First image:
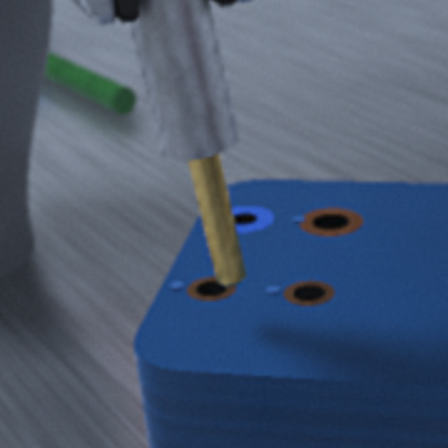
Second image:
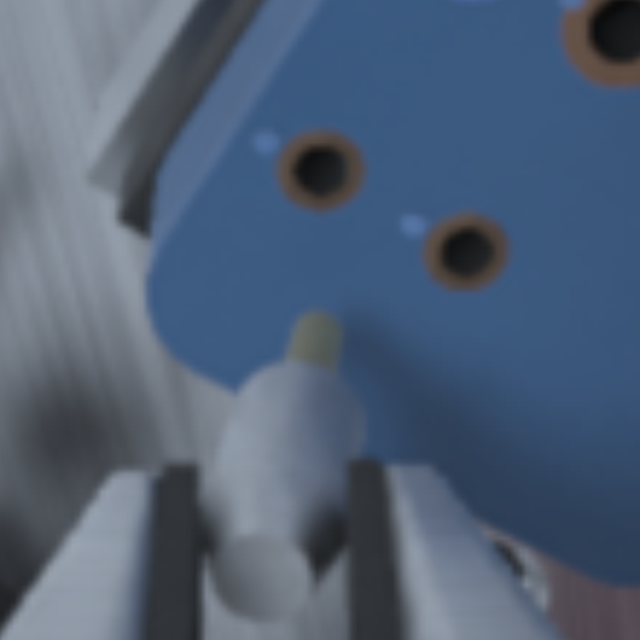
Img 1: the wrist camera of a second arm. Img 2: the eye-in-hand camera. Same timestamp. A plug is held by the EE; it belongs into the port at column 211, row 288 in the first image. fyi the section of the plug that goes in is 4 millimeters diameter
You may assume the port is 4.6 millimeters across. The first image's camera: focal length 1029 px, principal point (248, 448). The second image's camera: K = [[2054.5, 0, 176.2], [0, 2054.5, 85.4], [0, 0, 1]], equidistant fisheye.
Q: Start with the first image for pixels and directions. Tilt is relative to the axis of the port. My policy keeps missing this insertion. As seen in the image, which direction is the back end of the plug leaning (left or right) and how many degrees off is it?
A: Left, 8 degrees
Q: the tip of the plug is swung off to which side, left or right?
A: right
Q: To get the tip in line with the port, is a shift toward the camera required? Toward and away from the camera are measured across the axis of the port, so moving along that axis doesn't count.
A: no
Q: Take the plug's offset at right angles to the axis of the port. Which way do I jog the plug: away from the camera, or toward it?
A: away
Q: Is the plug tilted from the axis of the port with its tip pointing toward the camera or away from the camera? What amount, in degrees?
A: 4° toward
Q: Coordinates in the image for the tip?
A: (232, 281)
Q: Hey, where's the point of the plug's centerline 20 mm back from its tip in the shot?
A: (197, 130)
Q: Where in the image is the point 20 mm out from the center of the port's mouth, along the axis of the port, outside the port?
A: (199, 152)
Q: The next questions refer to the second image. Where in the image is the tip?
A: (318, 332)
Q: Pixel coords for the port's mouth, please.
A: (320, 170)
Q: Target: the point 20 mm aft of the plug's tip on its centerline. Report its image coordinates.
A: (294, 434)
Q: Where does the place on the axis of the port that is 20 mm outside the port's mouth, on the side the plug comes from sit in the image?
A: (329, 282)
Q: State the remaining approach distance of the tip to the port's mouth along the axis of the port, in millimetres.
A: 7 mm
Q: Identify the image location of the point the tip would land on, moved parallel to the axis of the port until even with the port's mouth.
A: (316, 294)
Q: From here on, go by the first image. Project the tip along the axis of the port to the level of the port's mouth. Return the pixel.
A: (236, 325)
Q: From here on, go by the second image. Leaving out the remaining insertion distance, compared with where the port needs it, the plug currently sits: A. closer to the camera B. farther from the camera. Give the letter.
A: B
